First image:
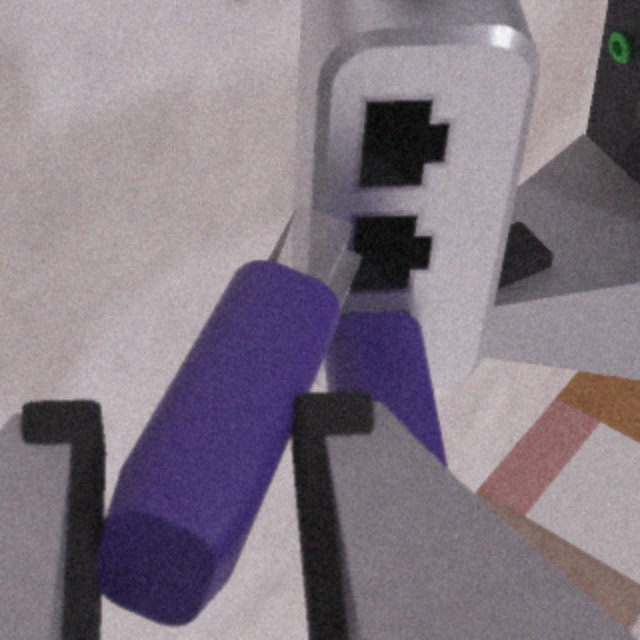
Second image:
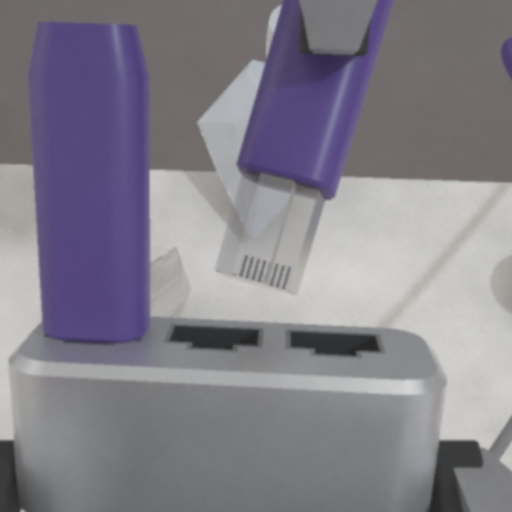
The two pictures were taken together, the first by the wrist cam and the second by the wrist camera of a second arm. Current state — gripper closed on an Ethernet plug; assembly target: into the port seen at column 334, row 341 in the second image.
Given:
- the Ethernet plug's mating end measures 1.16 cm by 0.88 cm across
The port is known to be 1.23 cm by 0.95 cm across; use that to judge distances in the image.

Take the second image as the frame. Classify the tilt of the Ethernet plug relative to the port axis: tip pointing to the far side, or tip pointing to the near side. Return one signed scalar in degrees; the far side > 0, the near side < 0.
-20
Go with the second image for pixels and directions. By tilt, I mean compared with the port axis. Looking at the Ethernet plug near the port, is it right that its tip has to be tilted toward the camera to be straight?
No
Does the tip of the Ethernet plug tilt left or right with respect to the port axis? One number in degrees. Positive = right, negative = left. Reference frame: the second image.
-13
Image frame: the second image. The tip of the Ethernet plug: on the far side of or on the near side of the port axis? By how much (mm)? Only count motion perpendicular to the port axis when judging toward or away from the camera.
far side, 9.0 mm
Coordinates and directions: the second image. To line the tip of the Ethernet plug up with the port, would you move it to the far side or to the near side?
near side
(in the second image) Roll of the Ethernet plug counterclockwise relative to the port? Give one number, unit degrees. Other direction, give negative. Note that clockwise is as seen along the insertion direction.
-14
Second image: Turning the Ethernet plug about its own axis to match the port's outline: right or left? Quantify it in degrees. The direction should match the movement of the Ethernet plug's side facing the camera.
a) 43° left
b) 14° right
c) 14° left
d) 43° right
b
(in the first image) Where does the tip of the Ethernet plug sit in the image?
(311, 254)
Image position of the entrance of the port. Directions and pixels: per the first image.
(394, 144)
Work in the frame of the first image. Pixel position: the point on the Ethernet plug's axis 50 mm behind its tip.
(171, 533)
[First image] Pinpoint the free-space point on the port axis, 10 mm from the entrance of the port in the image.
(406, 204)
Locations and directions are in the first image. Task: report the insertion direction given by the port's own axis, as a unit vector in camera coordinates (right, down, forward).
[-0.03, -0.73, 0.69]
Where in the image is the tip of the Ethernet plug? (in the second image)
(256, 283)
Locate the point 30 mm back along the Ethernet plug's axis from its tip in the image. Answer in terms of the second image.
(314, 83)
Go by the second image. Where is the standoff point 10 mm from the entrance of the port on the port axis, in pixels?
(340, 271)
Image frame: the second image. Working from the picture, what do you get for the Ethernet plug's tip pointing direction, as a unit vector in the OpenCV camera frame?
[-0.28, 0.96, 0.09]
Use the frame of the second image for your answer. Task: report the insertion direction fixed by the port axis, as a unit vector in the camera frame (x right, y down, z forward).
[-0.03, 0.91, 0.40]
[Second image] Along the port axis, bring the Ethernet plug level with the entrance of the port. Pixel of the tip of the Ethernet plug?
(254, 317)
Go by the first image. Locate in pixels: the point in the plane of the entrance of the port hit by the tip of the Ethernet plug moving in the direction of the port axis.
(307, 223)
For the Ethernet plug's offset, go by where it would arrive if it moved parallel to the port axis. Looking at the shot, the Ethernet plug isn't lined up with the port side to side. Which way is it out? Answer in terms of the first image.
Left
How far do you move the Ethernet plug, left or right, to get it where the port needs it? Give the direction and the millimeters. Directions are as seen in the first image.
11.2 mm right
